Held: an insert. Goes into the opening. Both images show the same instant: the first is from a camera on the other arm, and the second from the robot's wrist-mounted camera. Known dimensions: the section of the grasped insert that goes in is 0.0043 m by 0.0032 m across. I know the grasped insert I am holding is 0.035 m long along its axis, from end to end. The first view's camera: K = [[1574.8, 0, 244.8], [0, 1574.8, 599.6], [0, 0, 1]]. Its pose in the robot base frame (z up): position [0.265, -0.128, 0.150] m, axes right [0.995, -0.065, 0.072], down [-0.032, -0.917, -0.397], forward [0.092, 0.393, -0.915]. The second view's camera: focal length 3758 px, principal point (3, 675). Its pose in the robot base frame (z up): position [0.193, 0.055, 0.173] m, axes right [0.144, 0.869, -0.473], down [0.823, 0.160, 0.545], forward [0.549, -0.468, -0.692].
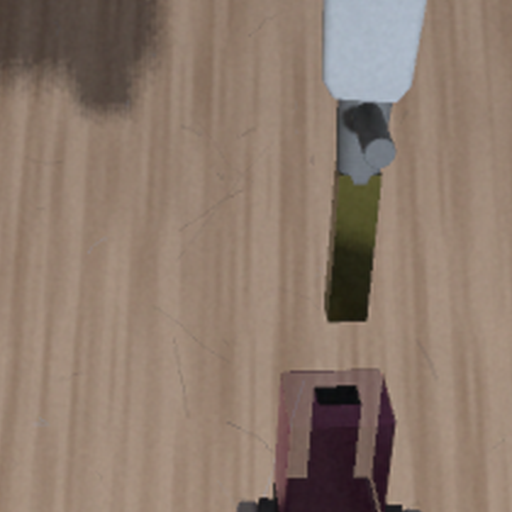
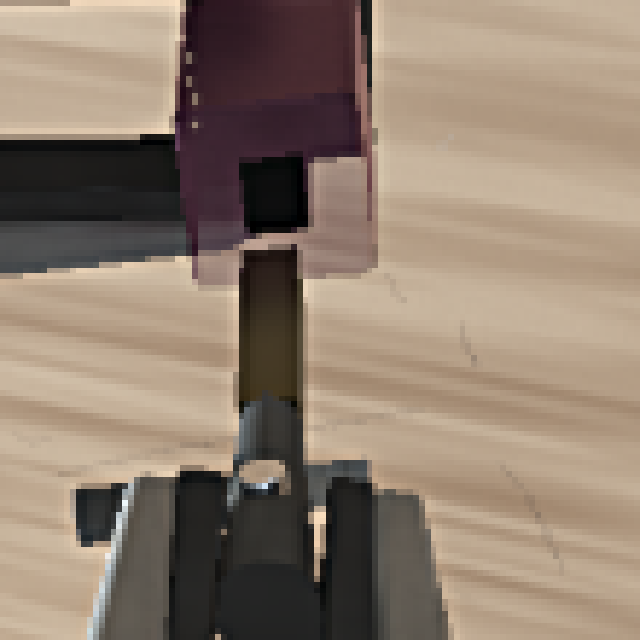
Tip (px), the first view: (345, 314)
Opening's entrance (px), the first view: (337, 395)
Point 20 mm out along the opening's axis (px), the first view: (352, 236)
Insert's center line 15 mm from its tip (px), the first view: (356, 186)
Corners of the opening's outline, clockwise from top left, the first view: (313, 386), (356, 385), (361, 404), (318, 405)
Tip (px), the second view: (273, 280)
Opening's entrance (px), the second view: (274, 195)
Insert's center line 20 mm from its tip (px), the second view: (270, 464)
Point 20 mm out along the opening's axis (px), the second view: (268, 365)
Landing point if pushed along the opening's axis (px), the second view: (276, 195)
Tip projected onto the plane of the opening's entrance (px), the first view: (337, 395)

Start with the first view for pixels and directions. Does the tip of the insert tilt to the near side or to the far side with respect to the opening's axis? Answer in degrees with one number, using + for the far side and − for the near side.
-1

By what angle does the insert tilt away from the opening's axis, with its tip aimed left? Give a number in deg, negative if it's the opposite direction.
0

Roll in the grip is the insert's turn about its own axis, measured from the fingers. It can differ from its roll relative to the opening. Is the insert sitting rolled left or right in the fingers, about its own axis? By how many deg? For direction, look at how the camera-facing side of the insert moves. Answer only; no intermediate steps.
10 degrees right

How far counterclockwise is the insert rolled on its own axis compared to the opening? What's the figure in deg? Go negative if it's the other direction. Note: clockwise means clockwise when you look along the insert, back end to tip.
0
